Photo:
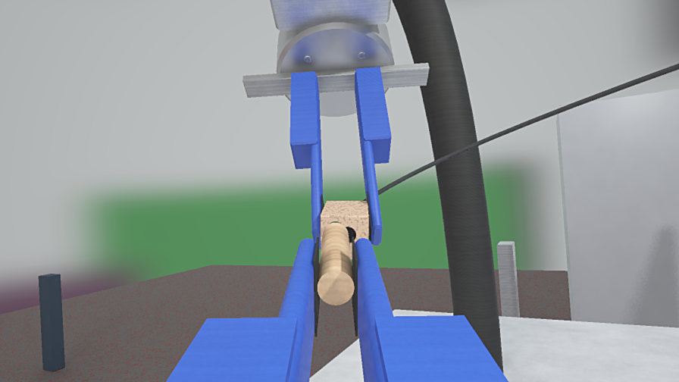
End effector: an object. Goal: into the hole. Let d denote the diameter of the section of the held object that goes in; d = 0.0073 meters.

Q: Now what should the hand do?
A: Swing the object's tail end 4 degrees to the left, pivoting on its leading end. Move the object 0.51 cm to the right and 0.46 cm toward the bottom of the picture. Then push it straight in.

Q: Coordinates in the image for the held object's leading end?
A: [335, 229]

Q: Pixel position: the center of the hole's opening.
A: [347, 235]

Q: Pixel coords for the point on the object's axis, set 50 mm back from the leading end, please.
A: [335, 270]

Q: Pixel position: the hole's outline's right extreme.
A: [356, 235]

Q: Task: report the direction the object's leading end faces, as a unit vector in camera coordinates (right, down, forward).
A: [-0.01, -0.16, 0.99]

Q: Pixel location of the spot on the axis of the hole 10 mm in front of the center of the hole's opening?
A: [347, 241]

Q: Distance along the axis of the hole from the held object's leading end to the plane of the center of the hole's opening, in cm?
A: 0.80 cm

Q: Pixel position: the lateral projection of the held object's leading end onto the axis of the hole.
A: [347, 240]

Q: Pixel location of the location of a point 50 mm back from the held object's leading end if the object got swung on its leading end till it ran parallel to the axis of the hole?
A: [325, 270]

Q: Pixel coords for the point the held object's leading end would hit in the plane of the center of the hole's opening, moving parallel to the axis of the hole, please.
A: [336, 224]

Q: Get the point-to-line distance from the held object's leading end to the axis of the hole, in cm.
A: 0.69 cm

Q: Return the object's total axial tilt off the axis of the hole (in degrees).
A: 4 degrees
